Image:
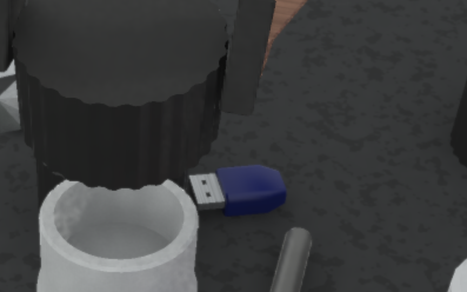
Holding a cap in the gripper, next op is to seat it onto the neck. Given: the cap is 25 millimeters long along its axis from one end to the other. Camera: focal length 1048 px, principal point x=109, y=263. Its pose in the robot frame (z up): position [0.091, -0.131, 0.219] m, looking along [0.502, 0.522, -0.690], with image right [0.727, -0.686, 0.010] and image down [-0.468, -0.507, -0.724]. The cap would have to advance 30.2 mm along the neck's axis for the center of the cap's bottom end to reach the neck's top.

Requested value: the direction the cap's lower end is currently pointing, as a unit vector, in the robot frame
[0.10, 0.09, -0.99]
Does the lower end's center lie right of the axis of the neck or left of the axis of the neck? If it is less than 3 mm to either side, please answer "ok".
ok
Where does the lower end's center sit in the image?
x=119, y=116
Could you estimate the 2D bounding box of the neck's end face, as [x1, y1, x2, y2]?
[42, 167, 195, 267]
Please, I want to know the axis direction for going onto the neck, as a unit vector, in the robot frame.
[0.00, 0.00, -1.00]
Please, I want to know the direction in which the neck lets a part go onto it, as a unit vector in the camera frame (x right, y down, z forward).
[-0.01, 0.72, 0.69]
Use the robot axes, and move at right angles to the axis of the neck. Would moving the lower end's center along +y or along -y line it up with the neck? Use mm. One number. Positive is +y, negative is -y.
0
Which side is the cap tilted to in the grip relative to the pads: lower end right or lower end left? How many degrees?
right, 3°
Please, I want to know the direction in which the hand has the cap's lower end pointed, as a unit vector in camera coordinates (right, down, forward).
[0.00, 0.62, 0.78]
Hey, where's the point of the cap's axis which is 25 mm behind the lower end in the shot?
x=120, y=32
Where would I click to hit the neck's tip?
x=118, y=214
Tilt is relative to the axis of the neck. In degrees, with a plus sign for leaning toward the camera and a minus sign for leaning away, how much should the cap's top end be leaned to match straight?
-8°
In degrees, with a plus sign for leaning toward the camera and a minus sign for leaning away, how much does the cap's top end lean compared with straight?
+8°
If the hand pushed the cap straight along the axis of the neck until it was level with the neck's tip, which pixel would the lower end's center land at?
x=117, y=213
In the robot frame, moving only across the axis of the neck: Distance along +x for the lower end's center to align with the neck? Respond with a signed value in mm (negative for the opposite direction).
0
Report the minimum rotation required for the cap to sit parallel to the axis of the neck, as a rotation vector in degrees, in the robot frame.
[-5, 6, 0]
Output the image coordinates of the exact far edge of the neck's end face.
x=119, y=166
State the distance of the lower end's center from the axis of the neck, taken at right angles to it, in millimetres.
0 mm
